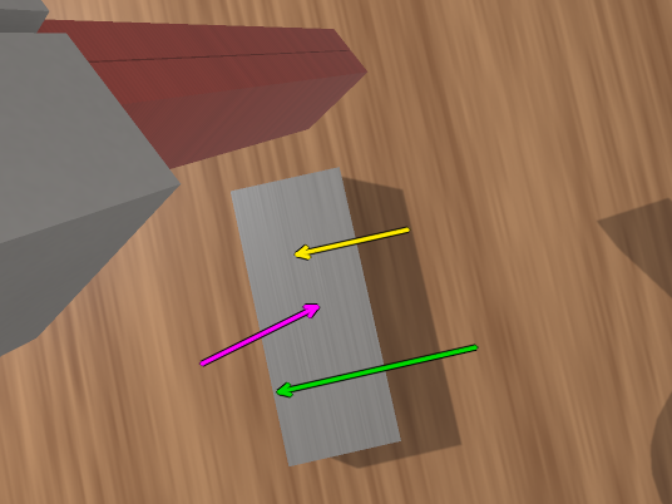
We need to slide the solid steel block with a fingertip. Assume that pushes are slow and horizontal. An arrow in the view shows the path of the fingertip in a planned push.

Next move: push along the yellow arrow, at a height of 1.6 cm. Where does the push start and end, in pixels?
From [407, 229] to [297, 254]

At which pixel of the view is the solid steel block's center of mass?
[316, 311]

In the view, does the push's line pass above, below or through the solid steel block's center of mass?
Above it

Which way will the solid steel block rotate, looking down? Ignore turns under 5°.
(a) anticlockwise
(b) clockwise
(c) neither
a
